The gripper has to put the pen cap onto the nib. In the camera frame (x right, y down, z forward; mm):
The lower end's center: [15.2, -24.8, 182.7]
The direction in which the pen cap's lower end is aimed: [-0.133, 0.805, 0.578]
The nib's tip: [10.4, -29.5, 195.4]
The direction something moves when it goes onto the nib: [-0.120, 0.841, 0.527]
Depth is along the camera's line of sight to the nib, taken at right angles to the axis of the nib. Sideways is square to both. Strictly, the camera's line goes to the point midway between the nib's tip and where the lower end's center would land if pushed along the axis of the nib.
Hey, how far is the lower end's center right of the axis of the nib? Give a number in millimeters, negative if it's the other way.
6.1

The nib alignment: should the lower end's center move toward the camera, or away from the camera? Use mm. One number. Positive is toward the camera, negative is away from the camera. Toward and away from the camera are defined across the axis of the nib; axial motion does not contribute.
-12.6

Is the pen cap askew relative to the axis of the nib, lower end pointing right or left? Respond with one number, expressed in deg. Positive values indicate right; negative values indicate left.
-1

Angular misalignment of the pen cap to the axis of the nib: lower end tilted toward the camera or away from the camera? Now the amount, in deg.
3° away
